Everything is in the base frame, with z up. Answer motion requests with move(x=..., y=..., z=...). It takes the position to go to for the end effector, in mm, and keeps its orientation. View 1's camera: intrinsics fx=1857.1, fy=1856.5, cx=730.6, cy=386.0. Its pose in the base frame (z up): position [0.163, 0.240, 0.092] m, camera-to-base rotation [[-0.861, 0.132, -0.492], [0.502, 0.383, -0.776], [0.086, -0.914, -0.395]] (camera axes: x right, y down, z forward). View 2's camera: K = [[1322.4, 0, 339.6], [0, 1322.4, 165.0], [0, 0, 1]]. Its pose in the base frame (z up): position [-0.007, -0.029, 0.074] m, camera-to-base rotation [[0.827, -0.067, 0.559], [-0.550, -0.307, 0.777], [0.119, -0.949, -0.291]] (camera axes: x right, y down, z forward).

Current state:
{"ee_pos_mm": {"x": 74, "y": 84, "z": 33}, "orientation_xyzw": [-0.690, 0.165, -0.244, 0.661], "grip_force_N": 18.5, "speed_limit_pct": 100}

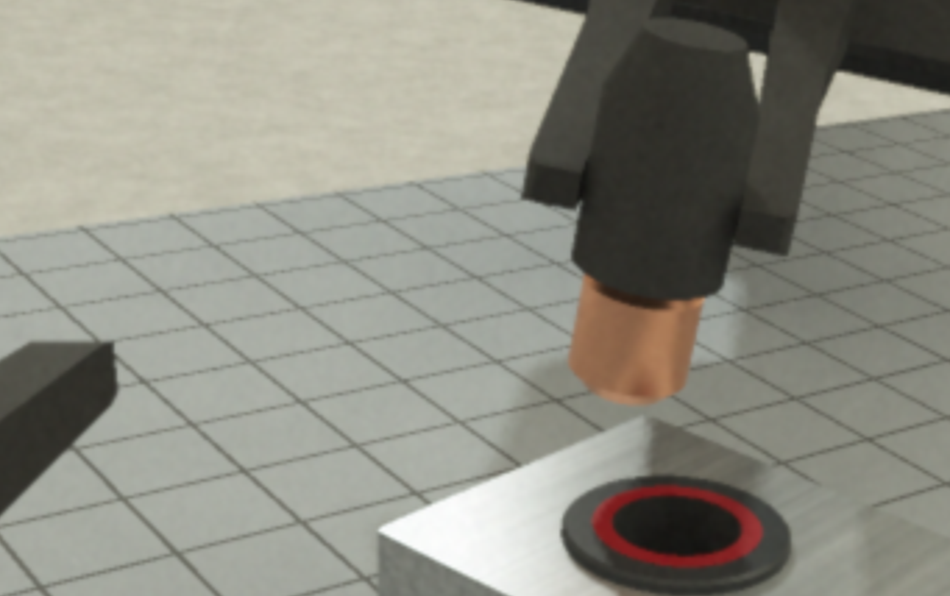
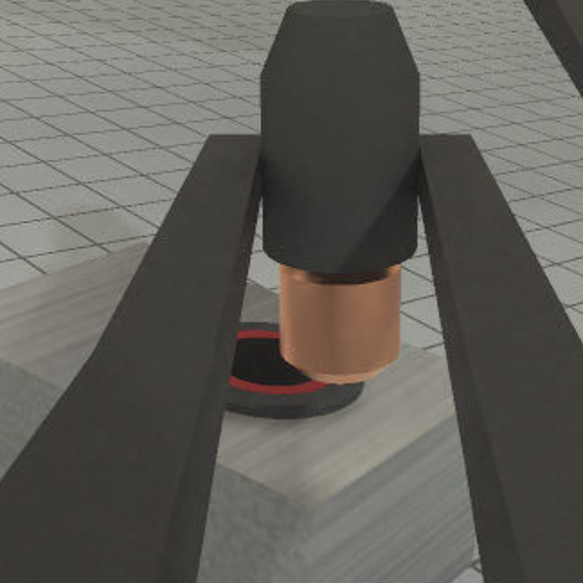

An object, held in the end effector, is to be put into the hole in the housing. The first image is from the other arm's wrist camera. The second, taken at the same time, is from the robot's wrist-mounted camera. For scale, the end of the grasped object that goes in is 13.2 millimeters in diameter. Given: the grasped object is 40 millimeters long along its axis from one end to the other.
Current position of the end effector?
{"x": 74, "y": 84, "z": 33}
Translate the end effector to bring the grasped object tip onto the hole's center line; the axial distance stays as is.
move(x=76, y=101, z=33)
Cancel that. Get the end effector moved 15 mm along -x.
move(x=59, y=84, z=33)
